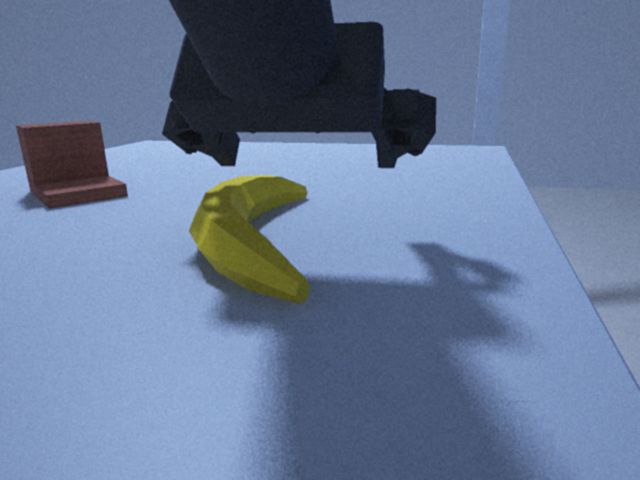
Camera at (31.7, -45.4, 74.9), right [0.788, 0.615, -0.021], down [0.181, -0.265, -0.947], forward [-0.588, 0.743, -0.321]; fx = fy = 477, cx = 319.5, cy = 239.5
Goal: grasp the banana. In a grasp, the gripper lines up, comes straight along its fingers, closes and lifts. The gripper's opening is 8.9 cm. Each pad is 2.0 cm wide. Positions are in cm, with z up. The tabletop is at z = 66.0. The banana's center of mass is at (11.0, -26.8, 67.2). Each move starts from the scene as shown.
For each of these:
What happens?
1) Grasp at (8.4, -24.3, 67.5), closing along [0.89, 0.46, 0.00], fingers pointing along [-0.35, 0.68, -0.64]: It's held firmly, and lifts cleanly.
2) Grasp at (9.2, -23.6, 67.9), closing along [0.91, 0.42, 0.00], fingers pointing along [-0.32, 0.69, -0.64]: It's held firmly, and lifts cleanly.
